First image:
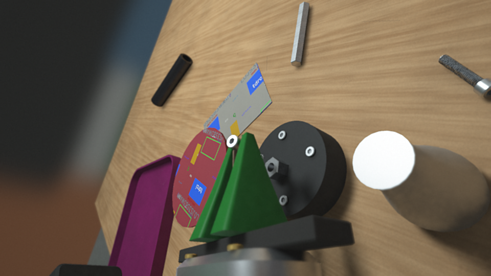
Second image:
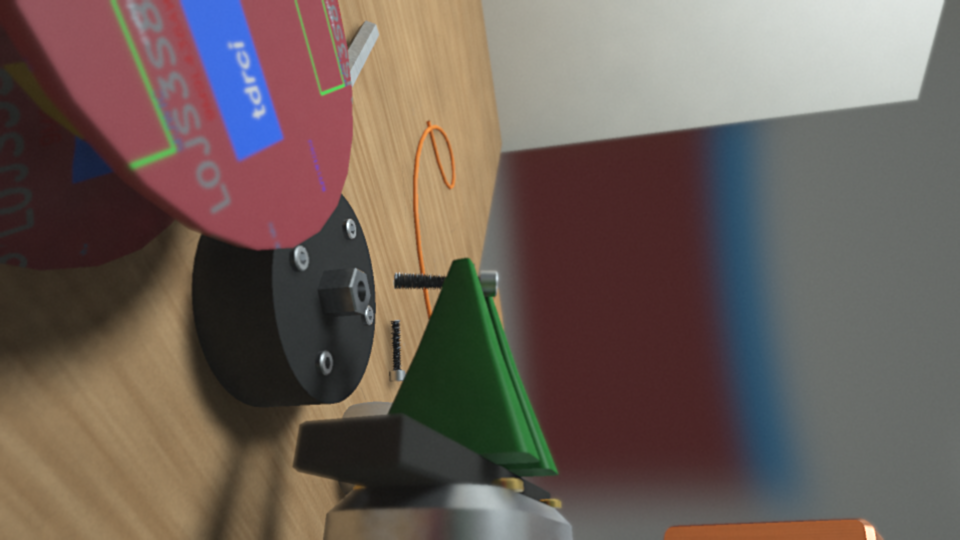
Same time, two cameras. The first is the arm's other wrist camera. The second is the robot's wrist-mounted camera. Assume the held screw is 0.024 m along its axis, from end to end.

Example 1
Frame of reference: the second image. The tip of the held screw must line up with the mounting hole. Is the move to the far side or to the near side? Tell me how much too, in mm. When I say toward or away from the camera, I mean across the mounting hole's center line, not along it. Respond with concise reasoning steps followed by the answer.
The second image: tip at (394, 280), mounting hole at (361, 291)
The first image: tip at (261, 158), mounting hole at (270, 167)
Let g be the gap along the axis, d the offset away from the second image's camera, and s the offset downward in the second image
s ≈ -1.7 mm
In the second image it looks 7.6 mm out along the axis: 0.92 g + 0.38 d = 7.6
In the first image it looks -2.4 mm across the axis (down is positive): -0.86 d + 0.51 s = -2.4
Solving: g = 7.5 mm, d = 1.8 mm
Final answer: 1.8 mm to the near side

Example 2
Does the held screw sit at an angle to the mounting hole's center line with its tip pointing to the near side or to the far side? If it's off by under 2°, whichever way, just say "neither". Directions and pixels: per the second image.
Near side

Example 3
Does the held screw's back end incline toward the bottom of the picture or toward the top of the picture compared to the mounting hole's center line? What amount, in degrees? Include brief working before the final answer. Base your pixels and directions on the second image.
Tip at (394, 280)
20 mm back along its center line: (481, 283)
If it were straight, that would be at (480, 273)
The difference has a component of 10.4 px toward the bottom of the picture
At about 4.39 px/mm, that's 10.4 / 4.39 = 2.4 mm
Its back end leans asin(2.4 / 20) = 7° that way, so its tip points toward the top of the picture
Final answer: 7° down
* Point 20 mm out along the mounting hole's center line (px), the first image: (240, 156)
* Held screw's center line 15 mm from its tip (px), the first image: (243, 148)
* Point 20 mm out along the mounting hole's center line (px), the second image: (446, 284)
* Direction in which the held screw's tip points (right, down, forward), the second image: [-1.00, -0.03, -0.04]
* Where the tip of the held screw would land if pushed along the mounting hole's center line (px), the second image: (364, 283)
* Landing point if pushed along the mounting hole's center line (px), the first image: (271, 162)
